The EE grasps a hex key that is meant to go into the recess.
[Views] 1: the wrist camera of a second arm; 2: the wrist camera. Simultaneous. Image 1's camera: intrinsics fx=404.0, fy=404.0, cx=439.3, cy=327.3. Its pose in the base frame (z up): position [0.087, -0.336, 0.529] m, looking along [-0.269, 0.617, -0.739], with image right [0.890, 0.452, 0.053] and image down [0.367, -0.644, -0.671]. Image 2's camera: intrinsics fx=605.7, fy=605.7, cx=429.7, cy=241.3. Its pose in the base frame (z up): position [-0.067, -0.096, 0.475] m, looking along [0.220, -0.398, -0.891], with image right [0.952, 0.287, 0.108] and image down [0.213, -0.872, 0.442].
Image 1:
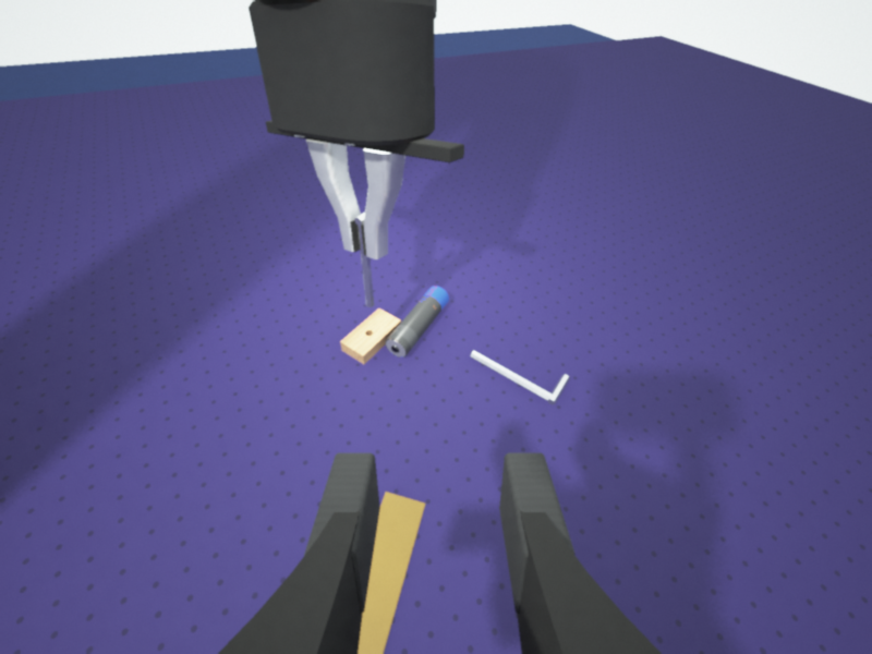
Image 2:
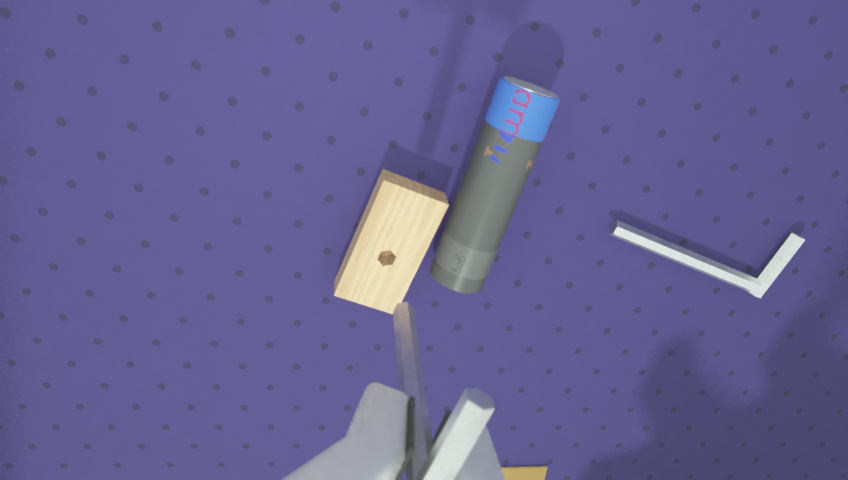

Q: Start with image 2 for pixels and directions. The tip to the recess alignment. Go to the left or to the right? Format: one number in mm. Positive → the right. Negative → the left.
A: -3.1
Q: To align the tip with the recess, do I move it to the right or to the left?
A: Left
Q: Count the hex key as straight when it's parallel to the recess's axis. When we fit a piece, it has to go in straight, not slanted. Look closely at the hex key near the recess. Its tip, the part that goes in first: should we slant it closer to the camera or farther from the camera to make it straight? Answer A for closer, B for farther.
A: A
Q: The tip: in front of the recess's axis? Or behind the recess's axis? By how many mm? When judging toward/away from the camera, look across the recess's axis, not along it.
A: 0.8 mm behind
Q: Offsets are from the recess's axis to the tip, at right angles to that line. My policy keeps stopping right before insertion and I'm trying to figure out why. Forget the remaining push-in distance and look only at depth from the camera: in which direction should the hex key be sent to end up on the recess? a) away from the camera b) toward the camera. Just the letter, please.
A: b
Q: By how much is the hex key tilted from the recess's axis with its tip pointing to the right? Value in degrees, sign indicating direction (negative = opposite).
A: 0
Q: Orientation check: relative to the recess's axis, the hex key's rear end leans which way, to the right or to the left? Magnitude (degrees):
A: 0°
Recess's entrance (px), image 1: (369, 332)
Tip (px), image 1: (370, 305)
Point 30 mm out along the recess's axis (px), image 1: (365, 303)
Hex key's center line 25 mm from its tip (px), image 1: (367, 275)
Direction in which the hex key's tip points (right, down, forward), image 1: [-0.05, 0.70, 0.71]
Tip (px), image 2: (403, 309)
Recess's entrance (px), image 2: (386, 258)
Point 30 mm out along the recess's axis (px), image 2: (391, 309)
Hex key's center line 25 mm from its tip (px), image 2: (409, 363)
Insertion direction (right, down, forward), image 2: [-0.11, -0.44, 0.89]
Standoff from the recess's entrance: 29.4 mm
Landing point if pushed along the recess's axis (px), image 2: (396, 259)
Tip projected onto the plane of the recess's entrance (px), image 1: (373, 334)
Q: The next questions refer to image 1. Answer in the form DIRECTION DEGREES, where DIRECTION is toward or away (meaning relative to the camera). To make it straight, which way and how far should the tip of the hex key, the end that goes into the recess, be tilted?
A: away 2
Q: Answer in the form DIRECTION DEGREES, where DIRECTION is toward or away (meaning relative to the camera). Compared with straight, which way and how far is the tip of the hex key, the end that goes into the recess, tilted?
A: toward 2
